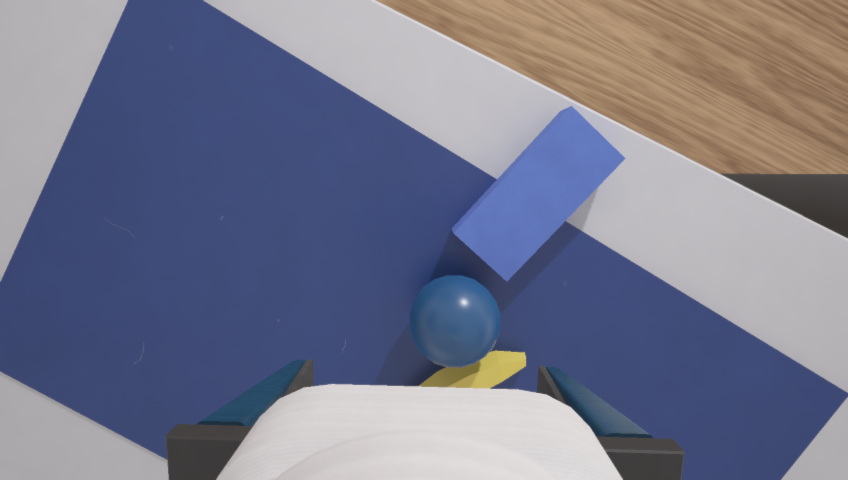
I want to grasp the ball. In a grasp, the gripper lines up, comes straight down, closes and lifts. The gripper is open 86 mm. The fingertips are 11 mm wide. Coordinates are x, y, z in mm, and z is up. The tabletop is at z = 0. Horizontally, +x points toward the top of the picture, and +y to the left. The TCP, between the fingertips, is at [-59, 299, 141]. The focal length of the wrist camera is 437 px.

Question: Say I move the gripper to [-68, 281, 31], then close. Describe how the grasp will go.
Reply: It's held firmly, and lifts cleanly.

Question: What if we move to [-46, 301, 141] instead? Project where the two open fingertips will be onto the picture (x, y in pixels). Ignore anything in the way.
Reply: [309, 341] and [535, 348]

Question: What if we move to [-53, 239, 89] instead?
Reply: [461, 315] and [634, 319]

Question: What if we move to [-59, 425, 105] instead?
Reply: [69, 336] and [250, 341]

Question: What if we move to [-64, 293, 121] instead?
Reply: [341, 363] and [539, 369]
